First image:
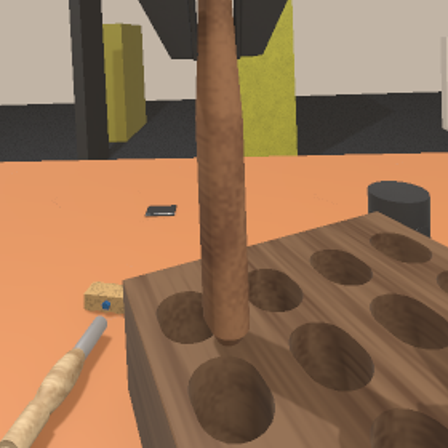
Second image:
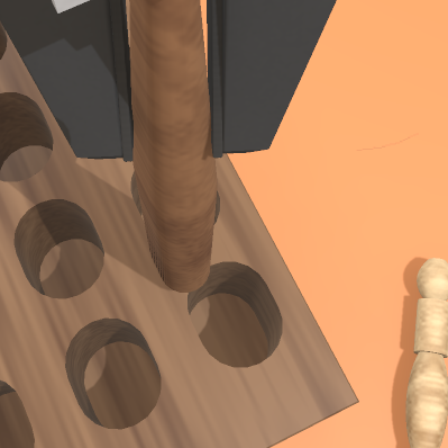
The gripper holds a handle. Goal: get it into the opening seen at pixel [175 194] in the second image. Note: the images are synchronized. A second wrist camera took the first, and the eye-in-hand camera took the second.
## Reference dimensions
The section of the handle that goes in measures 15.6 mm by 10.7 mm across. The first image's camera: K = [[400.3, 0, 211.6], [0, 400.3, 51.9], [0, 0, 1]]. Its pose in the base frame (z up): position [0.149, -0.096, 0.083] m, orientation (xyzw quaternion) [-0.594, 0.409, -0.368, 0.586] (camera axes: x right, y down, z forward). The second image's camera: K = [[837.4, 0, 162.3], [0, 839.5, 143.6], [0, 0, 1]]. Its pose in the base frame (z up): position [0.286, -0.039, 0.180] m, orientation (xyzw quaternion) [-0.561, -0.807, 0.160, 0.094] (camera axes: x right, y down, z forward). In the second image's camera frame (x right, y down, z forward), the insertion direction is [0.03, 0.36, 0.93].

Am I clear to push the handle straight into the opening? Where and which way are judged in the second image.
No. Shift the handle 16.0 mm farther from the camera. Then push it straight in.
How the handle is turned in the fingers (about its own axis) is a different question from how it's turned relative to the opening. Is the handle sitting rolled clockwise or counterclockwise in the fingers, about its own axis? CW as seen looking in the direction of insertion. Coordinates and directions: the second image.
Counterclockwise
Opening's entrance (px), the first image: (230, 394)
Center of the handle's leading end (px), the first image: (226, 333)
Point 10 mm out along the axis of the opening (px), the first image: (228, 353)
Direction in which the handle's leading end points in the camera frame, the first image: [0.04, 1.00, 0.04]
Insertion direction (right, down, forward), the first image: [0.04, 1.00, 0.04]
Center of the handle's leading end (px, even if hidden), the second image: (179, 261)
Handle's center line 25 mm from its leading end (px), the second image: (178, 230)
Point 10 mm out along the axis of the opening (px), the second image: (174, 180)
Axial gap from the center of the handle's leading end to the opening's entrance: 2.5 mm
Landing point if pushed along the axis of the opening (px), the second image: (179, 264)
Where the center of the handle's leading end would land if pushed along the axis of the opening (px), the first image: (226, 342)
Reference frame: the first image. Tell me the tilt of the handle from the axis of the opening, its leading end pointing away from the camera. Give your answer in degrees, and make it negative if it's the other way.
0
